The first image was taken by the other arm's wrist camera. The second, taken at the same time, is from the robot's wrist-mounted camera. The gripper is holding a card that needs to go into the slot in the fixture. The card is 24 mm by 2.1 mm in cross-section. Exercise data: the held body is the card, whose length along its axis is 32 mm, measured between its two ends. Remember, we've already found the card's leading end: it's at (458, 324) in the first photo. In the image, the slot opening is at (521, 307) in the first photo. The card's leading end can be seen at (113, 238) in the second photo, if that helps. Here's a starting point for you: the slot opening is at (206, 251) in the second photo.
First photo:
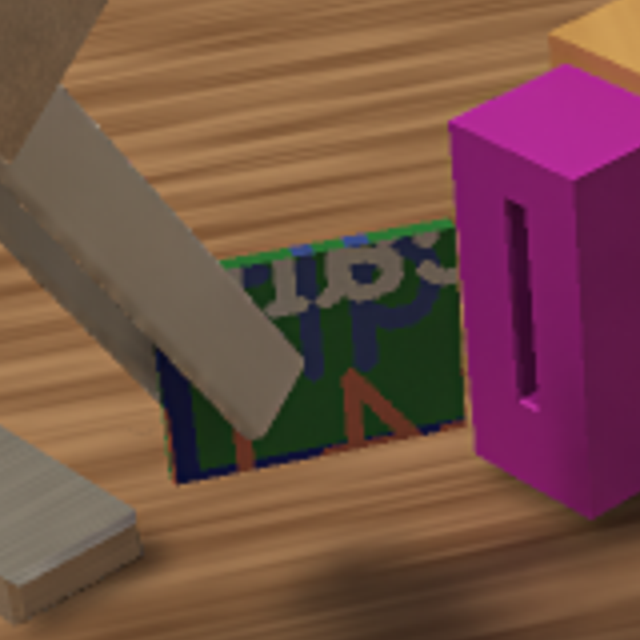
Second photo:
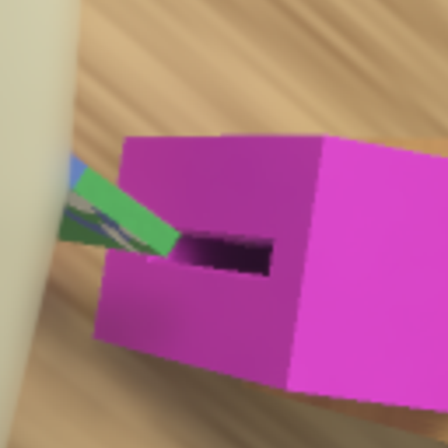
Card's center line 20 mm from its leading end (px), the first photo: (273, 360)
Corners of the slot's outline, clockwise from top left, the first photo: (506, 201), (523, 209), (536, 408), (520, 400)
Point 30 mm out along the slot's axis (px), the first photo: (305, 423)
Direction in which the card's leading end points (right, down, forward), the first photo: [0.95, -0.22, 0.23]
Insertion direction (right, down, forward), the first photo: [0.72, -0.47, 0.50]
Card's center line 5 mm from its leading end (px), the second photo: (65, 203)
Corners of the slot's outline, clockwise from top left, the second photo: (153, 230), (271, 243), (266, 276), (149, 259)
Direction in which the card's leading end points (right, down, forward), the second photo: [0.75, 0.57, 0.32]
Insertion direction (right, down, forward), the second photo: [0.91, 0.18, 0.37]
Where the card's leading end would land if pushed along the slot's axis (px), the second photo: (215, 254)
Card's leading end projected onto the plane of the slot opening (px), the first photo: (521, 291)
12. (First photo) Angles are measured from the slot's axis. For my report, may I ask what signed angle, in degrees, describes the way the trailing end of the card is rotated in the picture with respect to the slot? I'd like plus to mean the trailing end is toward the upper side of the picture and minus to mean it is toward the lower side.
+16°
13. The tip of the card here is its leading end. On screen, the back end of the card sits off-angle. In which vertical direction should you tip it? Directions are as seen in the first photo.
Down
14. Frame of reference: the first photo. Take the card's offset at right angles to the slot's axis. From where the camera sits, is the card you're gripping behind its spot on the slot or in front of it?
In front
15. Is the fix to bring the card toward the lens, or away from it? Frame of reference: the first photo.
Away from the lens, 1 mm.
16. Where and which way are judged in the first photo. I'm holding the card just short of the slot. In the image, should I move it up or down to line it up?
down
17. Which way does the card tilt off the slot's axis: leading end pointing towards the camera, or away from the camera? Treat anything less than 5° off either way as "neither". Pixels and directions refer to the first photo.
Towards
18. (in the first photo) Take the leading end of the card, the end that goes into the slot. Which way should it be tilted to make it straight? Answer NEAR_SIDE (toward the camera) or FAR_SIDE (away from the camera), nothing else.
FAR_SIDE
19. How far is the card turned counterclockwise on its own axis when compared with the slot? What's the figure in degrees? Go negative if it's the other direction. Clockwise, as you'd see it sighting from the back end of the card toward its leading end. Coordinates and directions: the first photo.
0
